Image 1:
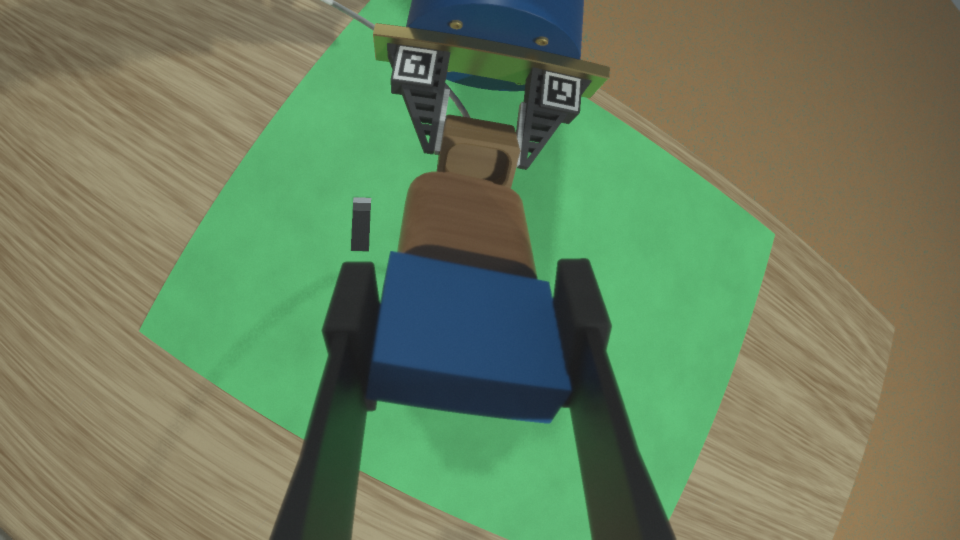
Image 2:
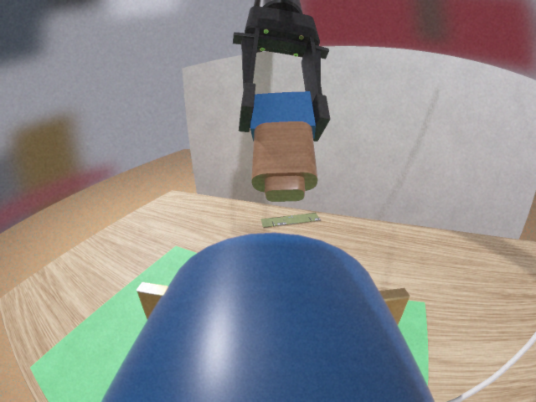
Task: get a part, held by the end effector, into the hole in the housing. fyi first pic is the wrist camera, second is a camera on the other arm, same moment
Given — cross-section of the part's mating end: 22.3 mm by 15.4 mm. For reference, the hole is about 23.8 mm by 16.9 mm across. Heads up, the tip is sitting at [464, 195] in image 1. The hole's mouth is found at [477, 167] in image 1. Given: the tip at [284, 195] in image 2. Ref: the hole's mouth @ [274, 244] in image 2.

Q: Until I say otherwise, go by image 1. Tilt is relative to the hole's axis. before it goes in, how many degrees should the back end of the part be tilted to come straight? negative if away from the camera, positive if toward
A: +2°
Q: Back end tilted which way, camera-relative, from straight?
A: Away from the camera.
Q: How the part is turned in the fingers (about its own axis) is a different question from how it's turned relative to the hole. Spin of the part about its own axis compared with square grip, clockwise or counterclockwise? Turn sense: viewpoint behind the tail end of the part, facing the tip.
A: Clockwise
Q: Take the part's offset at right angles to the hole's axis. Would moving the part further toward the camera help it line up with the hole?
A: No
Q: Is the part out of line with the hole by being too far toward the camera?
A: Yes
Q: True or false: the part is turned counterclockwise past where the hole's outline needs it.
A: False
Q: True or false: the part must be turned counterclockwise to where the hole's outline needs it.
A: True
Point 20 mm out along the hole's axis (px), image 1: [478, 192]
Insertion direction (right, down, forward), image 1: [-0.03, -0.60, 0.80]
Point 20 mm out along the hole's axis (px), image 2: [275, 208]
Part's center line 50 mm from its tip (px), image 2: [283, 128]
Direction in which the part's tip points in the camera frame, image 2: [-0.01, 0.90, -0.43]
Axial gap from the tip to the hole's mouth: 26.9 mm
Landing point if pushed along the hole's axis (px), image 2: [284, 243]
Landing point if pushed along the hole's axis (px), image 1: [463, 161]
